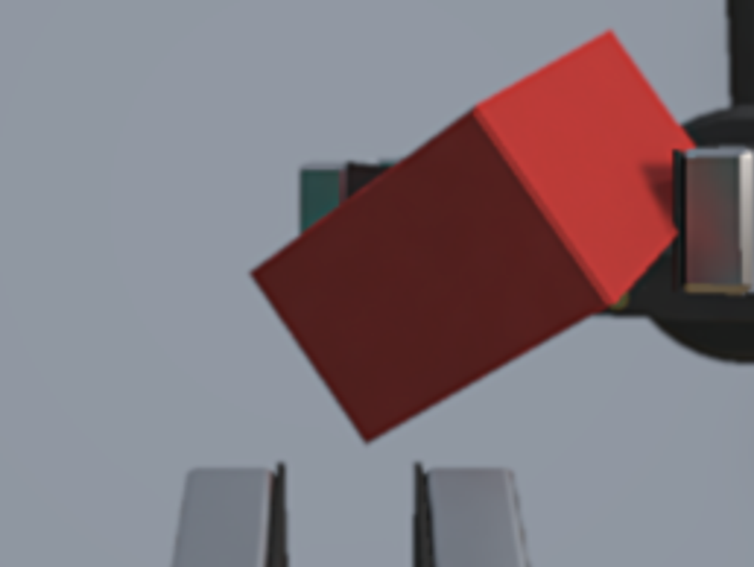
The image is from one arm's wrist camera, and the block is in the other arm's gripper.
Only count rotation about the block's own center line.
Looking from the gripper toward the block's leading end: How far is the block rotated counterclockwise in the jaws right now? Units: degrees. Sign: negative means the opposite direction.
-30.0

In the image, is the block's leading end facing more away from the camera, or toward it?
Toward

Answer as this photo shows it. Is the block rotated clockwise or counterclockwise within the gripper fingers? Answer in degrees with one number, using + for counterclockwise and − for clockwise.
30.0

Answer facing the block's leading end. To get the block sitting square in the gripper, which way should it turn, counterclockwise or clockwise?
Clockwise
